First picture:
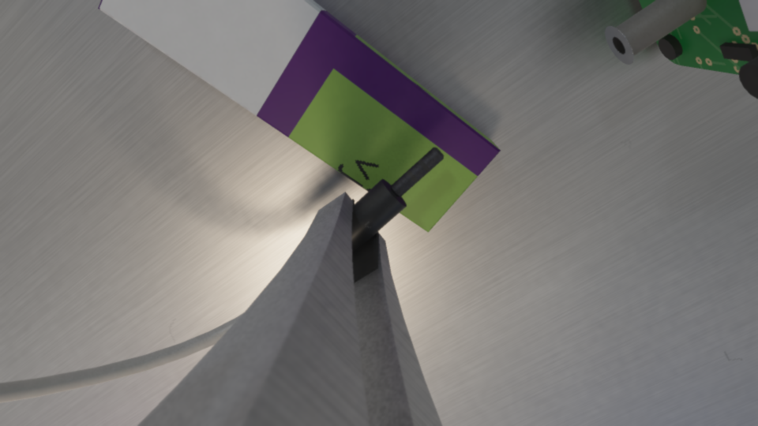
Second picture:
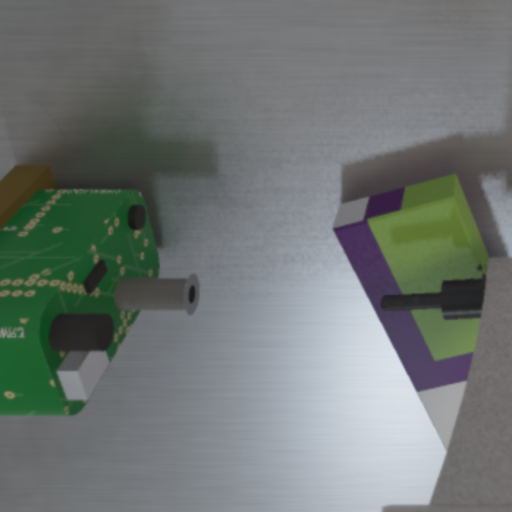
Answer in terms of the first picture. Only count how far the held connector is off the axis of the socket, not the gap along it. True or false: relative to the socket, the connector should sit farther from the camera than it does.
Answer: True

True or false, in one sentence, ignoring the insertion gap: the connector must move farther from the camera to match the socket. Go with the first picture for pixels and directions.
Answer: True, it must move farther from the camera.

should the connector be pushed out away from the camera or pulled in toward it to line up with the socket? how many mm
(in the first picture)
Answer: pushed out away from the camera, 0.7 mm

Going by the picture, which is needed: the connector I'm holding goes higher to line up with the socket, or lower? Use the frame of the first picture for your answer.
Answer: lower

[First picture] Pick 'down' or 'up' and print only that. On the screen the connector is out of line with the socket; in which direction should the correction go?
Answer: down

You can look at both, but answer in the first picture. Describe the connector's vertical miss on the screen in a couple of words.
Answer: Too far up

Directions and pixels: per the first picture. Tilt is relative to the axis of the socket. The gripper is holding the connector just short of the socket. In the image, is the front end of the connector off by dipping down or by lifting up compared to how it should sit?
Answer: up
